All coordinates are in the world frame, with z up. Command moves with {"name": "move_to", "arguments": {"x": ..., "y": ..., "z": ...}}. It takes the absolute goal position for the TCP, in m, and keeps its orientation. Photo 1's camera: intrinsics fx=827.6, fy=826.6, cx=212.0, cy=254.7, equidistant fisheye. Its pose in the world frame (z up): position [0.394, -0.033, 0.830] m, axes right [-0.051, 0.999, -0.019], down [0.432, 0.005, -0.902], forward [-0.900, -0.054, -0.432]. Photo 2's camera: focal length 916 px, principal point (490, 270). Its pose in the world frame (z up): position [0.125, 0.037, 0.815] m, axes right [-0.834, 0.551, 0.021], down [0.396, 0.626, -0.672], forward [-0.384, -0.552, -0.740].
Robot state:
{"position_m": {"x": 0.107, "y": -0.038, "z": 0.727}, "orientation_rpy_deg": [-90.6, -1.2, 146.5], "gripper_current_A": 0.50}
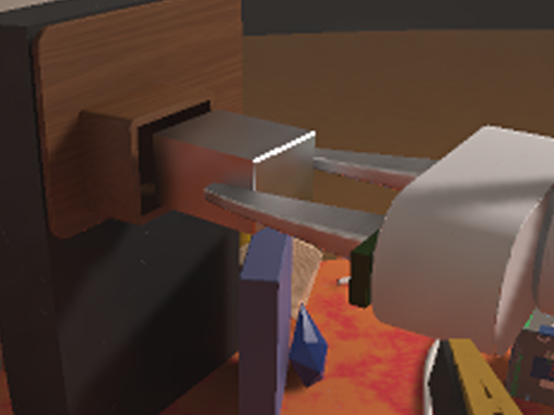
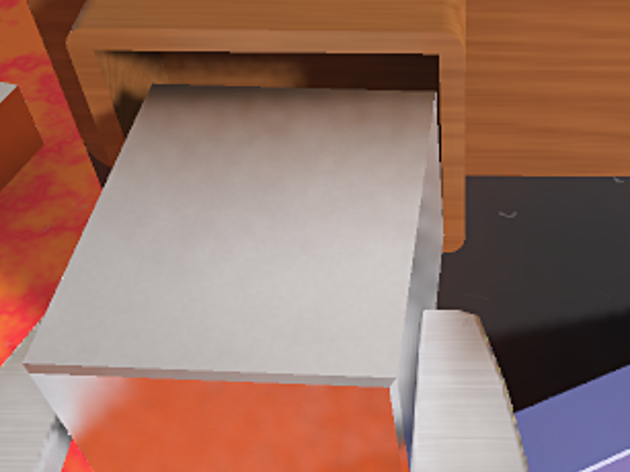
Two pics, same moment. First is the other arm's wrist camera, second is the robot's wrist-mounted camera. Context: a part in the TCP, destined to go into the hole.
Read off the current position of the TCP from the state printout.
{"x": 0.107, "y": -0.038, "z": 0.727}
